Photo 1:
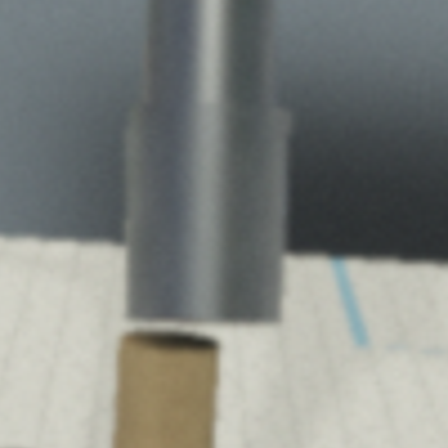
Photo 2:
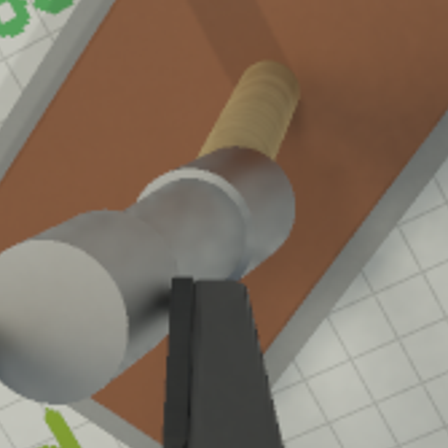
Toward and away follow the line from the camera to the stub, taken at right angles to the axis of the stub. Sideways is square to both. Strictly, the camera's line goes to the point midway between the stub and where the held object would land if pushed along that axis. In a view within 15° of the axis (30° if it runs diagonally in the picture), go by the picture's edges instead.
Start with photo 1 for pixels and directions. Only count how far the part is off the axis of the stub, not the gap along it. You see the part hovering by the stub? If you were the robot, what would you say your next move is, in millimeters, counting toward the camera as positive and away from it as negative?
-1 mm
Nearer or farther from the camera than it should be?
nearer
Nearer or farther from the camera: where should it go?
farther
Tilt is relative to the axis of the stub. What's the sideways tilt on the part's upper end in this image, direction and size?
Left, 2°
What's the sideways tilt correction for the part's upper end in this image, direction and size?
Right, 2°
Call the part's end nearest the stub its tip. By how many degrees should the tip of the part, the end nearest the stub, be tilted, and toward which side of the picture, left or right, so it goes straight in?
2° to the left
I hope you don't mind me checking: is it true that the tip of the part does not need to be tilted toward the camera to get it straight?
Yes
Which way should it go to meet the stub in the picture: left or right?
Left
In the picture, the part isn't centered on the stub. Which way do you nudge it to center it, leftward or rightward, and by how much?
Leftward, 3 mm
